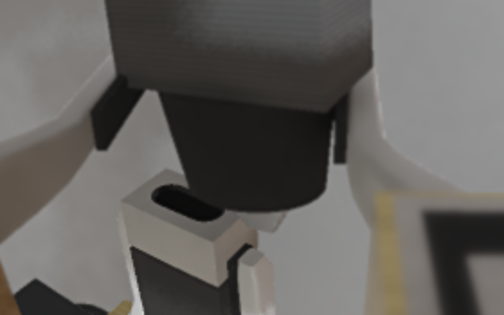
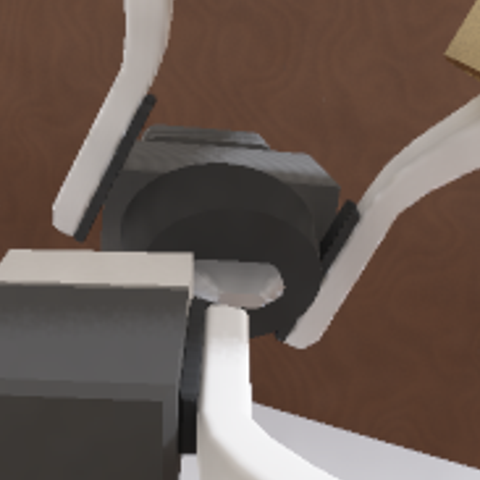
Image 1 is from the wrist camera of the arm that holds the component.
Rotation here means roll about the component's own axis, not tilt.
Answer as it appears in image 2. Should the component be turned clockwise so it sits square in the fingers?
yes
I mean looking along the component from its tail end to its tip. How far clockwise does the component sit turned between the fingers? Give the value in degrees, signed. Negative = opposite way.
22.4
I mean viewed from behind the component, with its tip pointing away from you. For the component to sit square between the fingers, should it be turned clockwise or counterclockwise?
counterclockwise
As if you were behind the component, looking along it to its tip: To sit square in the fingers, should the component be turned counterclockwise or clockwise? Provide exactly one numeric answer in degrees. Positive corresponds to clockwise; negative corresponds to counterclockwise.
-22.4
